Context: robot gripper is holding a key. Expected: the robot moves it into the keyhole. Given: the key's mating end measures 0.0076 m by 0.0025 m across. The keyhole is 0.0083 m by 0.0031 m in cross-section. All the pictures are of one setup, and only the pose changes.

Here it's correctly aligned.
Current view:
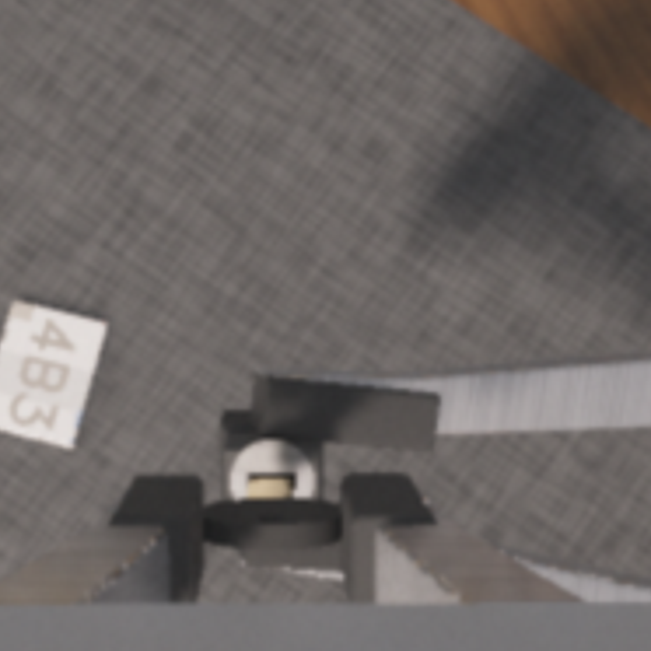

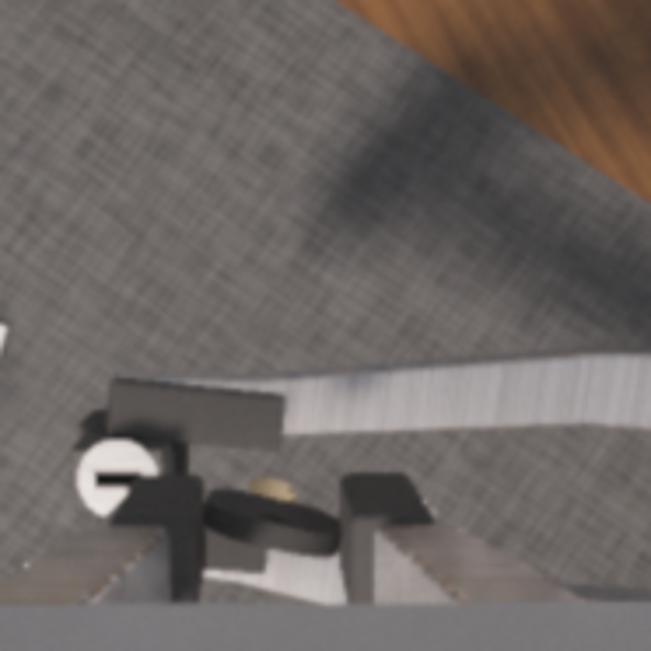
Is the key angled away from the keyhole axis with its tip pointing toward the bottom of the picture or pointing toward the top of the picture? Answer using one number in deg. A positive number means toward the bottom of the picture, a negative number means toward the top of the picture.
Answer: 0
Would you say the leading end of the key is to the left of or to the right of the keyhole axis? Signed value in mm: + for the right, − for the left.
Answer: 26.4
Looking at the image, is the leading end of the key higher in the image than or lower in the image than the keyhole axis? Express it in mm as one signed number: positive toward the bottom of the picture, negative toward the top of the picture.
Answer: -1.0
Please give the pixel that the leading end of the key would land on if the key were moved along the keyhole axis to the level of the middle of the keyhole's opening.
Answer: [272, 474]
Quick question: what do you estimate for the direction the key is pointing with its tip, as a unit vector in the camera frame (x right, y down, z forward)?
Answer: [0.01, -0.22, 0.97]

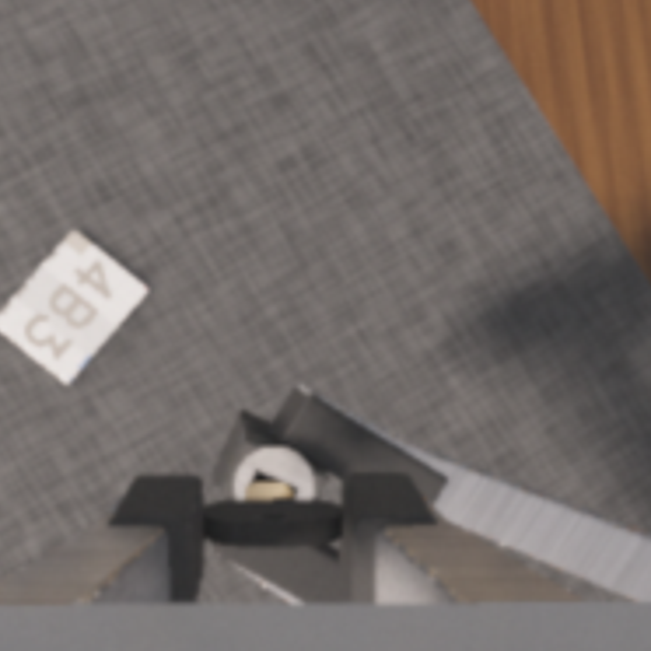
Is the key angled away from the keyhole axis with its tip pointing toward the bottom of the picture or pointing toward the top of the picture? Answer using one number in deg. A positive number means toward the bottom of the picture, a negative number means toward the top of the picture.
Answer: -1
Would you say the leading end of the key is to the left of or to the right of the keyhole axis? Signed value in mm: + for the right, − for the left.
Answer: -1.0
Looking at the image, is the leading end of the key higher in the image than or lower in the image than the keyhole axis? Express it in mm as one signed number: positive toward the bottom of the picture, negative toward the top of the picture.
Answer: -1.3
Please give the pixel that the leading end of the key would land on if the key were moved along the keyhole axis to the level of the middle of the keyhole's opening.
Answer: [268, 479]
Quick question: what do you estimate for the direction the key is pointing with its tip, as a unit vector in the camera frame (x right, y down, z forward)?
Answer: [0.00, -0.20, 0.98]

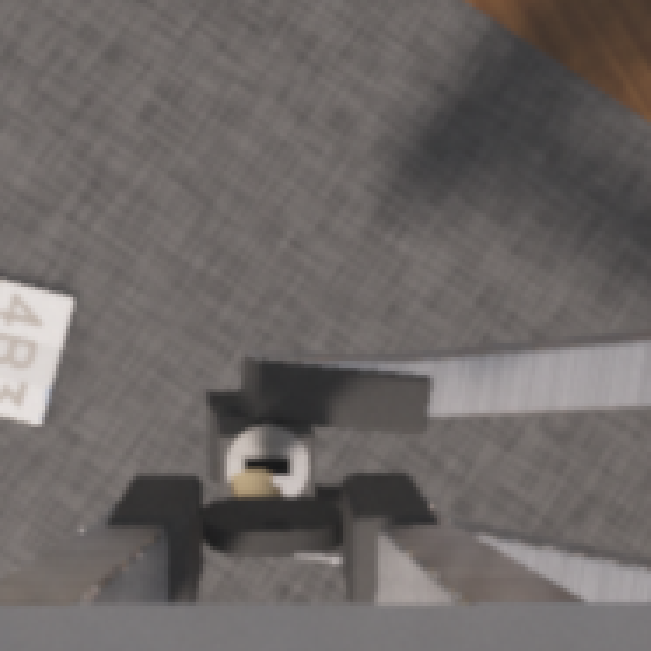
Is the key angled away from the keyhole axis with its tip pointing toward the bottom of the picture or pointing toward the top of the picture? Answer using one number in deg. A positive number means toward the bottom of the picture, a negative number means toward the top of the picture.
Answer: -2
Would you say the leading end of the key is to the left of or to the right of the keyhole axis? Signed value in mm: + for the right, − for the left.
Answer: -2.8
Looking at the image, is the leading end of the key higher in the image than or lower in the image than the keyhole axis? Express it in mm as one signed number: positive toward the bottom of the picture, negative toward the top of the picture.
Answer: 0.7
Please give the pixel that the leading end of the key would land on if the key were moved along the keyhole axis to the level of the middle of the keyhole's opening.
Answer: [250, 470]
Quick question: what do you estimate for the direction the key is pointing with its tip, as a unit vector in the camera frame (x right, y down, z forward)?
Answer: [-0.10, -0.29, 0.95]

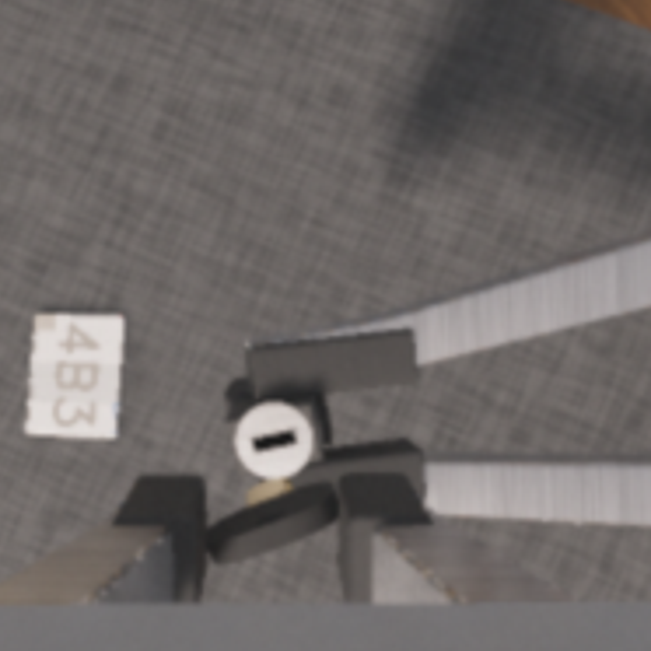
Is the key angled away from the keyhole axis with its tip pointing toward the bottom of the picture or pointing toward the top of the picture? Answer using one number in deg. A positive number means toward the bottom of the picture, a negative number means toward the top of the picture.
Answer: 3
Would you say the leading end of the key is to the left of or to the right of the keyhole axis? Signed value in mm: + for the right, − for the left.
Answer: 0.7
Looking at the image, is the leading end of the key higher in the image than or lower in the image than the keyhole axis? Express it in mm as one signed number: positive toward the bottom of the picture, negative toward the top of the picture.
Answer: 2.1
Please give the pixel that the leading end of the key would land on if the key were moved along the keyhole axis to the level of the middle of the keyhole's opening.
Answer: [277, 452]
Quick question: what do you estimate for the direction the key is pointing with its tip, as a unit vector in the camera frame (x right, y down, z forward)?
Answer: [0.01, -0.22, 0.97]

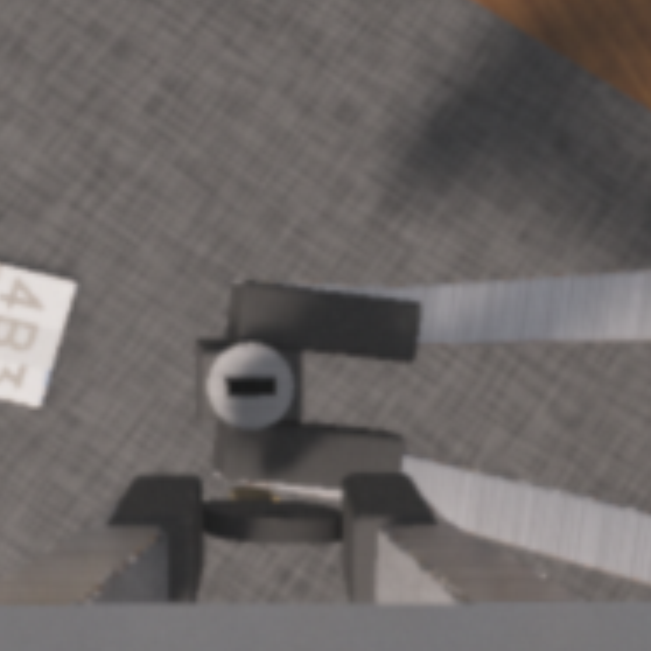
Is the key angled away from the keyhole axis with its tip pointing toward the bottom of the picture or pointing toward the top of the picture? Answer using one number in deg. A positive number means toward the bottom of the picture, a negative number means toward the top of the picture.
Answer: 0
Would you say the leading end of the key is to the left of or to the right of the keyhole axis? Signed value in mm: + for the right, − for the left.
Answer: -0.1
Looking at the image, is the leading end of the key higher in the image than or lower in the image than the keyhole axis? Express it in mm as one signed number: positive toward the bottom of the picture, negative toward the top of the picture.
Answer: 17.2
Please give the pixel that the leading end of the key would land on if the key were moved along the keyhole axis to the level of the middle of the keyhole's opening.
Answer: [250, 493]
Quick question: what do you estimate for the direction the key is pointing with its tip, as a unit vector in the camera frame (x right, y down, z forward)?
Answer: [-0.11, -0.17, 0.98]

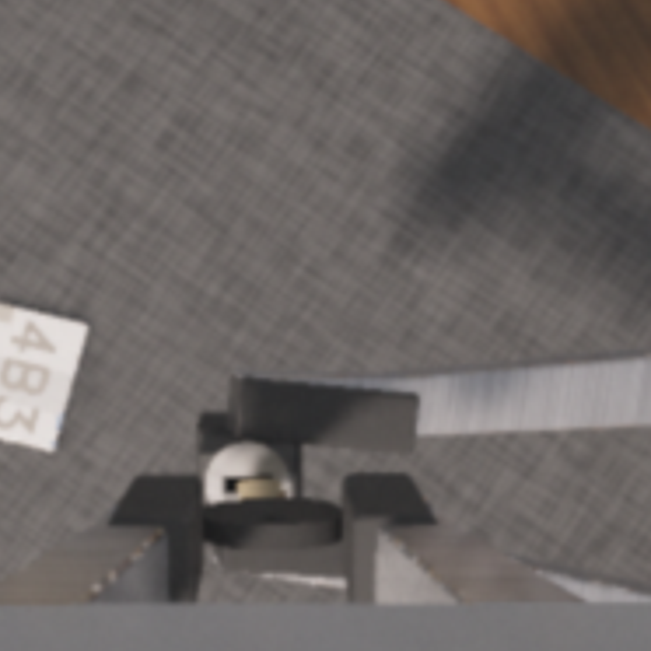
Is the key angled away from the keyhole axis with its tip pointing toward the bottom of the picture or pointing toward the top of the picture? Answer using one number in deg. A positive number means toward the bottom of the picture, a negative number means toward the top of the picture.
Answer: 0
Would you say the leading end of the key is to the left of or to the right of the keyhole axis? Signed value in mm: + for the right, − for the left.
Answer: 2.1
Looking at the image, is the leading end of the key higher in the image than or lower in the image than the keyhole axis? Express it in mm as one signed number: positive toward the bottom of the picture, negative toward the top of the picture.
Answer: 0.2
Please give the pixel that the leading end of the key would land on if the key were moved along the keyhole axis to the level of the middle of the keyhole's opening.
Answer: [260, 485]
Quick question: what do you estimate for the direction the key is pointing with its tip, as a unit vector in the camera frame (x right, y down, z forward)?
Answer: [-0.05, -0.22, 0.97]

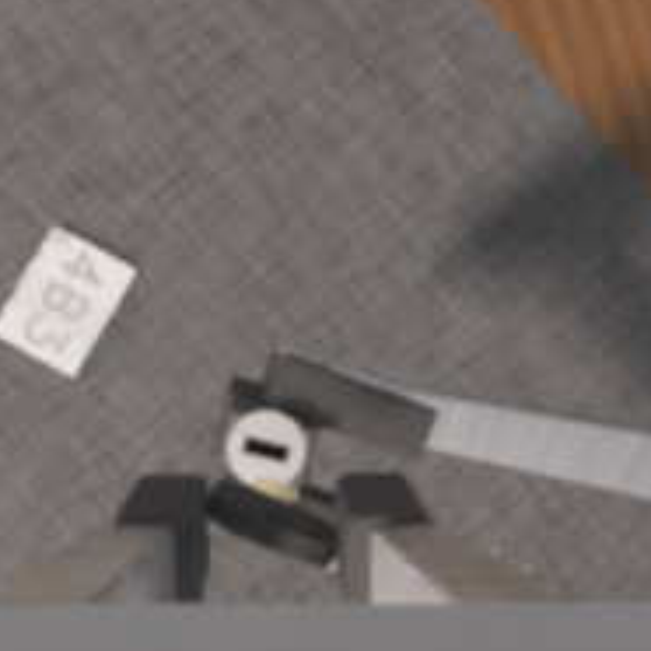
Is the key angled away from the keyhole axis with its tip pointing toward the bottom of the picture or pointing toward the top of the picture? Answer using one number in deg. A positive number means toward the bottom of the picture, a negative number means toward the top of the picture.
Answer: 0
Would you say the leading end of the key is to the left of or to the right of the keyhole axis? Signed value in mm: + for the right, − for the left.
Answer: 2.1
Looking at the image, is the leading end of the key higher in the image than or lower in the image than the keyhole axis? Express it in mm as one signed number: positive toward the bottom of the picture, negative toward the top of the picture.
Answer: 3.0
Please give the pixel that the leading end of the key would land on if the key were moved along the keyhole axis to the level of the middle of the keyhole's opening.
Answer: [277, 466]
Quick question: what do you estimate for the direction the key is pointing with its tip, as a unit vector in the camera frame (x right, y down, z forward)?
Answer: [0.04, -0.22, 0.97]
